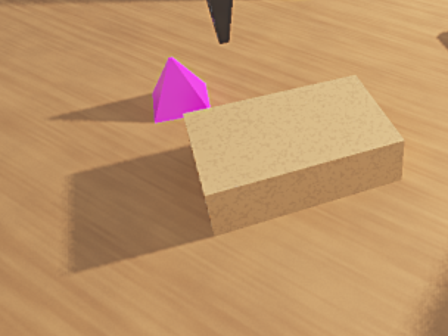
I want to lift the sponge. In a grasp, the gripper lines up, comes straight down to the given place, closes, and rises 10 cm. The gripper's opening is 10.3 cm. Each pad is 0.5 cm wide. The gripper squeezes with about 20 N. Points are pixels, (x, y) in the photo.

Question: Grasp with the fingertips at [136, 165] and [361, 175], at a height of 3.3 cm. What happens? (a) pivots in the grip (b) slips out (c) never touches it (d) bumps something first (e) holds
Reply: c
